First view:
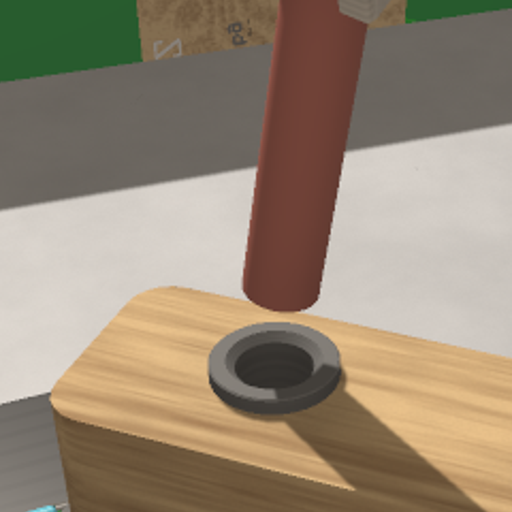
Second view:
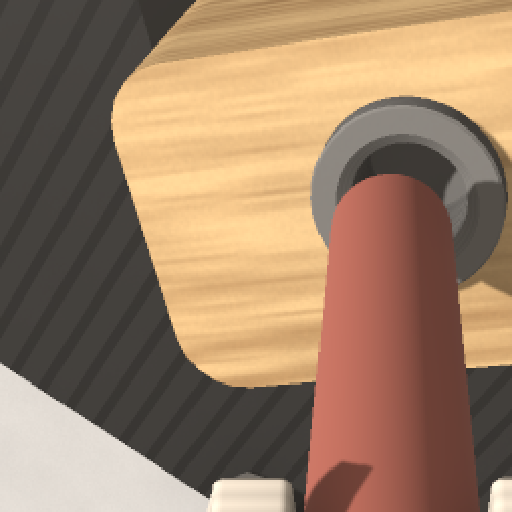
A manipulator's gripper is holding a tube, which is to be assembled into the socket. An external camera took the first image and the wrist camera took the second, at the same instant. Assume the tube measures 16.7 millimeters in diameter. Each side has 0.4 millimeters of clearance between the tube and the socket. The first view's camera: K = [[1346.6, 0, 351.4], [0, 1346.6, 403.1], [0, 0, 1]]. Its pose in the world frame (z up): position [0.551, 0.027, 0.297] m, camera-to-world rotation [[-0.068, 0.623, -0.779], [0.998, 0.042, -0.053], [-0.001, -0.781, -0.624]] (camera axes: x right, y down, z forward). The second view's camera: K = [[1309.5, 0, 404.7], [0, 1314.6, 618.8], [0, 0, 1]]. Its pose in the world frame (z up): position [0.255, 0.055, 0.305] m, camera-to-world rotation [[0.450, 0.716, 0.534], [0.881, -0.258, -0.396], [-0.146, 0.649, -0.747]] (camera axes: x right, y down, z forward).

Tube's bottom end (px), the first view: [280, 288]
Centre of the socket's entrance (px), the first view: [274, 359]
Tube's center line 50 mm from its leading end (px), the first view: [313, 76]
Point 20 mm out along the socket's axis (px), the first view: [270, 282]
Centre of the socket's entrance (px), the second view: [406, 206]
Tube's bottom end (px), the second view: [391, 234]
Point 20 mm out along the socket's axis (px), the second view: [385, 266]
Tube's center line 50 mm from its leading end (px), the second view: [391, 414]
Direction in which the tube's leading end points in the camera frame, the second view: [-0.01, -0.62, 0.79]
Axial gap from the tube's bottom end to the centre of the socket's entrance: 16.8 mm
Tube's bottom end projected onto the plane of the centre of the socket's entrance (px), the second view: [408, 185]
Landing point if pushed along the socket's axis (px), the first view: [283, 351]
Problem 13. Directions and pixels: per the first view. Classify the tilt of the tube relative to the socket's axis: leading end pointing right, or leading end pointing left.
Left
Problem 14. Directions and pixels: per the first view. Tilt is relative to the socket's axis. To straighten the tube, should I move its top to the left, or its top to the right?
Top to the left
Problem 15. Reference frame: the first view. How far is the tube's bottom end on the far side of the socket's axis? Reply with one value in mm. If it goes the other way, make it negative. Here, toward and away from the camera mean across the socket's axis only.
2.5
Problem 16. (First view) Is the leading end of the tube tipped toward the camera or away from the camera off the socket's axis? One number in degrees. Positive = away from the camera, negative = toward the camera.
3
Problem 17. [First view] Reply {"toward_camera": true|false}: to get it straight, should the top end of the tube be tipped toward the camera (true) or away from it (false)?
{"toward_camera": false}
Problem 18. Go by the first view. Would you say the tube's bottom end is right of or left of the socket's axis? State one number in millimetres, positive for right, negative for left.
2.1
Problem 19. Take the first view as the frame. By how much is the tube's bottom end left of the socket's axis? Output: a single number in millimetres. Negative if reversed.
-2.1
